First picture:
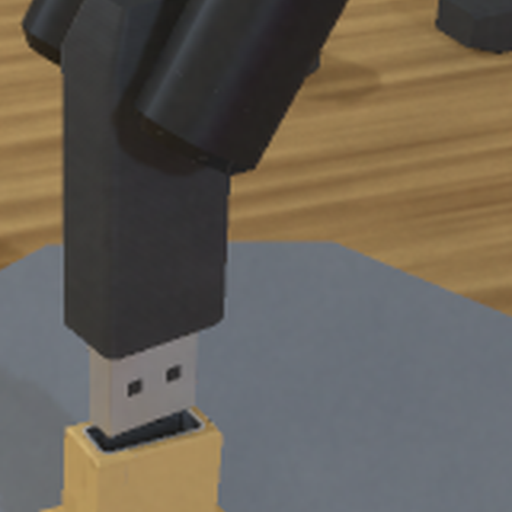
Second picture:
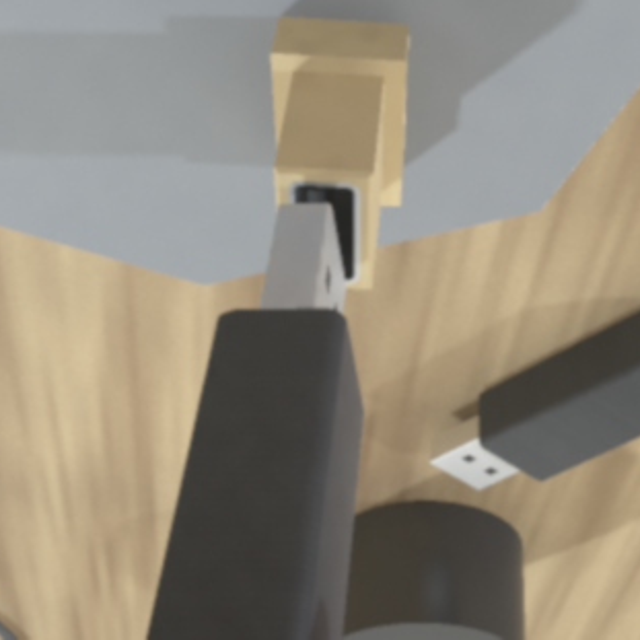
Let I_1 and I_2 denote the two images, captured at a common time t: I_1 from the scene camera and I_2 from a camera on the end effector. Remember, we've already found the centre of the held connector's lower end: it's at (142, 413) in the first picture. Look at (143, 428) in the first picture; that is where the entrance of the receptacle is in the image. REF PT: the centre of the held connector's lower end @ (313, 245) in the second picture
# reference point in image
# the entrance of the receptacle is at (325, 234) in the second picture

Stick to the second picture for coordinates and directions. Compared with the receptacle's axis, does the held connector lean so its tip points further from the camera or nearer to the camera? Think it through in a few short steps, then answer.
If it were straight, the held connector would be seen about 50° from end-on
It's seen about 52° from end-on
Its tail end leans 52 - 50 = 2° further from the camera, so its tip points nearer to the camera
Final answer: Nearer

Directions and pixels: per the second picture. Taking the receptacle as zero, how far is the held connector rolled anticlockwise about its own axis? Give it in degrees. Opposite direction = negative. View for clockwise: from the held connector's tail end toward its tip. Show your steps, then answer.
Across its tip, its midline runs from (288, 246) to (339, 245)
Matched to the receptacle, that would run from (288, 244) to (339, 247)
So it's rolled about 6° anticlockwise
Final answer: 6

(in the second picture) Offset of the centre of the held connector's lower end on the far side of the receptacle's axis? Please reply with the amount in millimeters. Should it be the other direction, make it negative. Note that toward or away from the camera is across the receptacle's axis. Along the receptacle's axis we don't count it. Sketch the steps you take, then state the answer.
The second picture: tip at (313, 245), receptacle at (325, 234)
The first picture: tip at (142, 413), receptacle at (143, 428)
Let g be the gap along the axis, d the offset away from the second picture's camera, and s the offset to the right in the second picture
s ≈ -0.9 mm
In the second picture it looks 1.1 mm out along the axis: 0.76 g + 0.65 d = 1.1
In the first picture it looks 1.7 mm out along the axis: 0.83 g - 0.22 d - 0.51 s = 1.7
Solving: g = 1.5 mm, d = 0.0 mm
Final answer: 0.0
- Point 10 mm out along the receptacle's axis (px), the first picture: (148, 354)
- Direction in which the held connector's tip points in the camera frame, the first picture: [0.02, 0.76, 0.64]
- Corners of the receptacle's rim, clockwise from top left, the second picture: (293, 184), (354, 187), (354, 280), (298, 278)
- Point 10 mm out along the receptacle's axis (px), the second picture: (312, 325)
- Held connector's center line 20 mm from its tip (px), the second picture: (281, 454)
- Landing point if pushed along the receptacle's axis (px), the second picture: (315, 233)
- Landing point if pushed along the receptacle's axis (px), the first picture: (141, 424)

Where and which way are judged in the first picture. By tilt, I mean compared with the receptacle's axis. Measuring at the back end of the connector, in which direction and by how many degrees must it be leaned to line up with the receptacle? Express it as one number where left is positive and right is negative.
-2°

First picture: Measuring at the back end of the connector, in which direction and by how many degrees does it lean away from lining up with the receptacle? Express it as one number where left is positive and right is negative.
+2°
